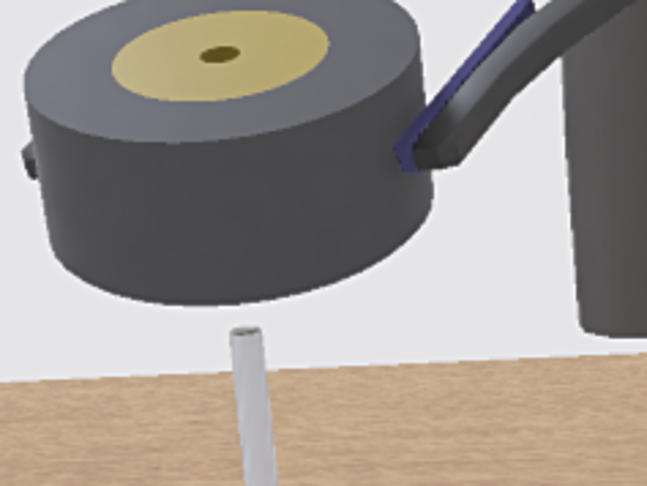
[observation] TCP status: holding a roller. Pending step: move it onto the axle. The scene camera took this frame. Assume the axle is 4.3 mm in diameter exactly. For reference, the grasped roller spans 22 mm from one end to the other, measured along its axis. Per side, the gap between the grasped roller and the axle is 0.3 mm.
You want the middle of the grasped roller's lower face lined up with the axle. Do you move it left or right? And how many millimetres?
1.0 mm left
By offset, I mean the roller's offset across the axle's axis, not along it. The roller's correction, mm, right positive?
-1.0 mm
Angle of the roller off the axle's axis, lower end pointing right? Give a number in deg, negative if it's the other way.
1
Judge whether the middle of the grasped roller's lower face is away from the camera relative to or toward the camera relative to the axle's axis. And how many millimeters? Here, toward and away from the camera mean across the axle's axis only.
0.8 mm toward
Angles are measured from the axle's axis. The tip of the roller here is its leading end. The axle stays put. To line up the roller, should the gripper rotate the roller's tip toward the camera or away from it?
Rotate the tip 18° toward the camera.
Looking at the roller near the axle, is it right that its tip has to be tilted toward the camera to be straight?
Yes
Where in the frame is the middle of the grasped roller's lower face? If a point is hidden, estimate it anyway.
(240, 215)
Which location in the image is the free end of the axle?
(245, 328)
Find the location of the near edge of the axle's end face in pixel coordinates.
(245, 331)
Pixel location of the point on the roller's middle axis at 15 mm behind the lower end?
(226, 106)
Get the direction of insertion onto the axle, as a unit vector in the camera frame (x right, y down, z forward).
[0.12, 0.97, 0.19]
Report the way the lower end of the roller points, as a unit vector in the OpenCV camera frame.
[0.13, 0.86, 0.49]
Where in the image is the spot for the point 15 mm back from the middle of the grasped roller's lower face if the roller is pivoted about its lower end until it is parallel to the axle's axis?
(227, 96)
